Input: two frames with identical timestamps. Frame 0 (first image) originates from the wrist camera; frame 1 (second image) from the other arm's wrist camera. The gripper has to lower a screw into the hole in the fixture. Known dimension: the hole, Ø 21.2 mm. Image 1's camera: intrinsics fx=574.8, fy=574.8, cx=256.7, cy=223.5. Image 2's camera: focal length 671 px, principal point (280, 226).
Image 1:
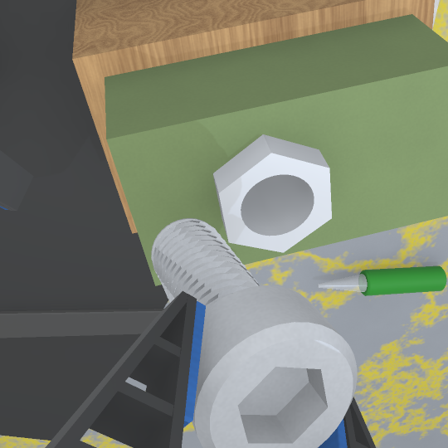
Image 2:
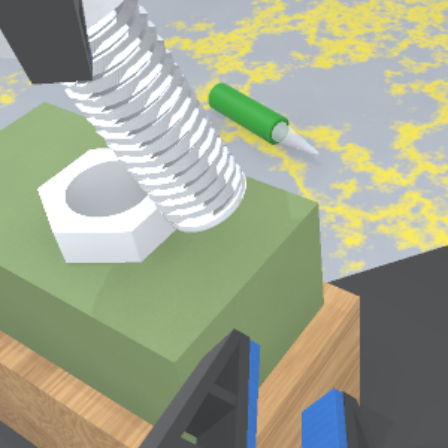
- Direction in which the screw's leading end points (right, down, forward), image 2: [0.36, 0.61, 0.70]
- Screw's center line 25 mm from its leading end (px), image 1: (212, 292)
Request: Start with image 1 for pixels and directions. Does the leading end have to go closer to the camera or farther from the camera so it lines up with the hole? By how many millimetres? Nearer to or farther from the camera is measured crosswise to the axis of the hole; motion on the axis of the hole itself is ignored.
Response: 2 mm closer
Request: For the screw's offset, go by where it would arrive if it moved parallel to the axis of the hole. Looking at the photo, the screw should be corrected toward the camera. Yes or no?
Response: Yes
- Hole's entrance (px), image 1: (277, 206)
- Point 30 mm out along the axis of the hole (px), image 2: (72, 76)
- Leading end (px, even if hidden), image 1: (185, 250)
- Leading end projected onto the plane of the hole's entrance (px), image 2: (210, 215)
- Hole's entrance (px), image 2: (109, 187)
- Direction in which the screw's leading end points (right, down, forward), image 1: [-0.36, -0.36, 0.86]
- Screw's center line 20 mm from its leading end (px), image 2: (162, 134)
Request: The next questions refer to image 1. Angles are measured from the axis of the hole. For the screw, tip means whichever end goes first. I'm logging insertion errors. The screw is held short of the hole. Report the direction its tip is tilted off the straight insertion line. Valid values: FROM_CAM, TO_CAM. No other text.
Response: FROM_CAM
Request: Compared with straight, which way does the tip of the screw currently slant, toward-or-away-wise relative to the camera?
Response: Away from the camera
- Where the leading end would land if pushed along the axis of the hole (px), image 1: (183, 239)
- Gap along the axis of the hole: 5 mm
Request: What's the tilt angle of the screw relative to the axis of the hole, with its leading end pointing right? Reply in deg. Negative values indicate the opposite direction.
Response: -12
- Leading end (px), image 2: (206, 199)
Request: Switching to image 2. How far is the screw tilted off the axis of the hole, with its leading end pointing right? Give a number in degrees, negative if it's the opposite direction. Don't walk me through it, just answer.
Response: 18
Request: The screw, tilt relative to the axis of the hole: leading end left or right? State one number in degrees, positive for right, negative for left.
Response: 18
